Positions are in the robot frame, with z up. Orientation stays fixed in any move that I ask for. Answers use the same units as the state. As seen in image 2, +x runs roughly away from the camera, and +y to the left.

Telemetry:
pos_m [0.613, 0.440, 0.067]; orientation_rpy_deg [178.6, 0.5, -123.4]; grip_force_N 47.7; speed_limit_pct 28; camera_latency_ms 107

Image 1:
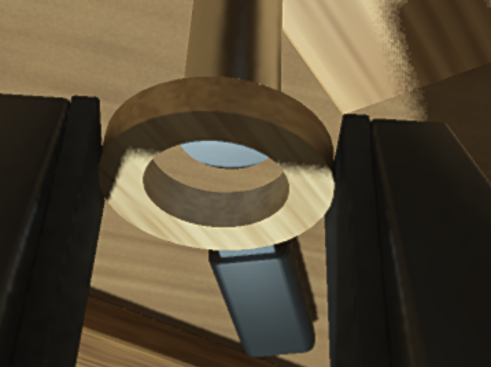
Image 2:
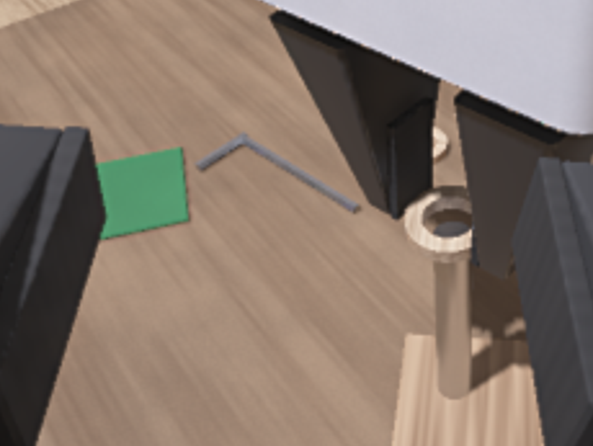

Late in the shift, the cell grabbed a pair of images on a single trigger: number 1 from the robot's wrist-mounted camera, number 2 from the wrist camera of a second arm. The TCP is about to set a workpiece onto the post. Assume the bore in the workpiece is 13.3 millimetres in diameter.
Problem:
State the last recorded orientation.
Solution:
[178.6, 0.5, -123.4]
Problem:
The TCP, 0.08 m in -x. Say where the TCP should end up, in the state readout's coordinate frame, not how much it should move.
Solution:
[0.533, 0.440, 0.067]
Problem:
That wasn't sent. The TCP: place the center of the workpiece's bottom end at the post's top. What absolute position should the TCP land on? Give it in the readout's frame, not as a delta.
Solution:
[0.613, 0.439, 0.065]
